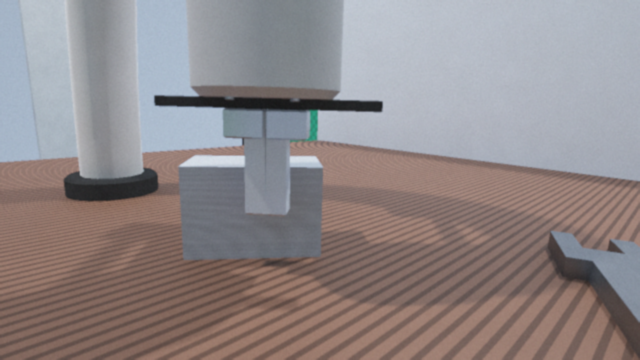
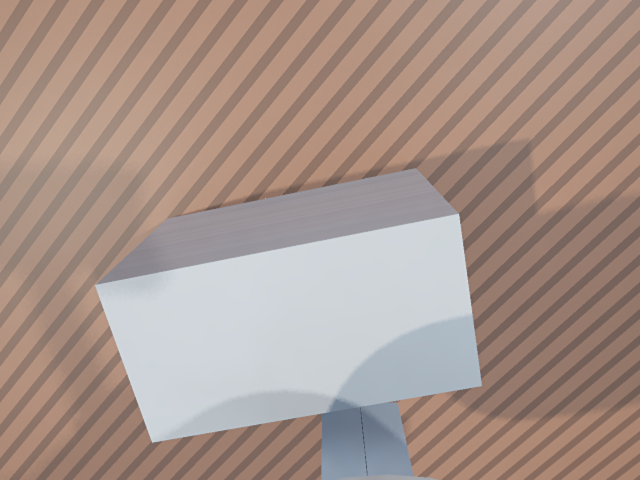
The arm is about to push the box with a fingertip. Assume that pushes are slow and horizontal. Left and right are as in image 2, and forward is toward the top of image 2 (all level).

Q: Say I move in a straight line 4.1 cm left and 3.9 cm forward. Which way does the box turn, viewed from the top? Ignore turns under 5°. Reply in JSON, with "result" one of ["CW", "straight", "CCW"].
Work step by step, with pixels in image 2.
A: The push goes from [359, 416] to [224, 304].
In image 2, it goes mostly left.
The center of mass is at [299, 289]. Projected to the push's height, it's at [298, 298].
The push's line passes below the center of mass.
Pushing left, below the center of mass, turns it clockwise.
Answer: {"result": "CW"}
